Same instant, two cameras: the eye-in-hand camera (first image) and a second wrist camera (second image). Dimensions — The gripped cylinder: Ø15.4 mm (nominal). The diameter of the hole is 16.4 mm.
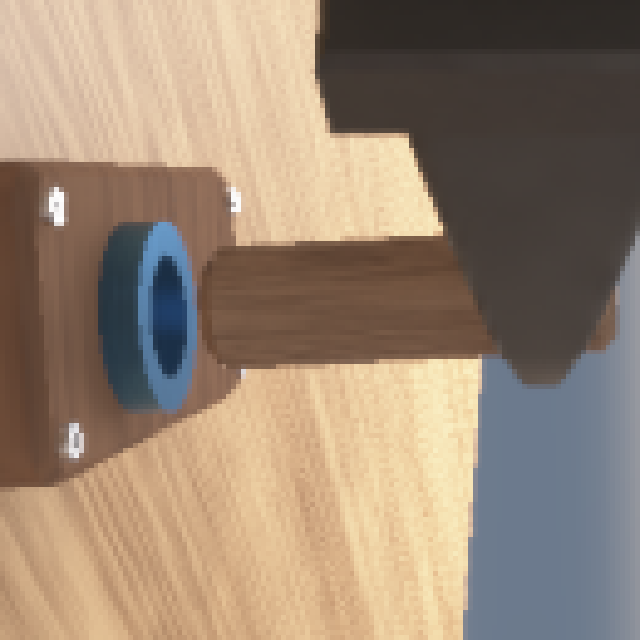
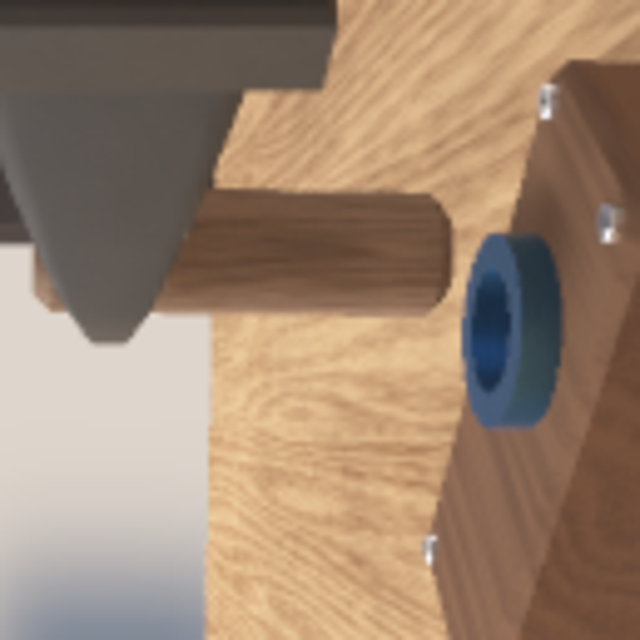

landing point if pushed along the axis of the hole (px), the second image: (514, 257)
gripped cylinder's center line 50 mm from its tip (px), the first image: (613, 288)
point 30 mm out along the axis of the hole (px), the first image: (393, 310)
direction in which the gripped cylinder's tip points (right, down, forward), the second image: [1.00, 0.01, 0.08]
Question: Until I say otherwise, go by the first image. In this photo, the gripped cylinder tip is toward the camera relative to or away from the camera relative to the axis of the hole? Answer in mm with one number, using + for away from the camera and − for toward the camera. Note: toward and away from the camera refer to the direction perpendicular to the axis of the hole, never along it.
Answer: -12.8
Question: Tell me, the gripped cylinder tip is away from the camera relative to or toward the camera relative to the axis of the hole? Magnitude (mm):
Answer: toward, 12.8 mm
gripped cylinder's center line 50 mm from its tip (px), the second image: (36, 248)
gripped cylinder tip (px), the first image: (210, 309)
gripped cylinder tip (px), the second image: (441, 255)
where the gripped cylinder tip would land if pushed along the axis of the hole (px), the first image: (138, 311)
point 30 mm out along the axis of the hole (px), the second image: (260, 324)
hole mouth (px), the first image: (169, 316)
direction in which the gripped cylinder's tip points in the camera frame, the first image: [-1.00, 0.05, 0.07]
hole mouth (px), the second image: (489, 330)
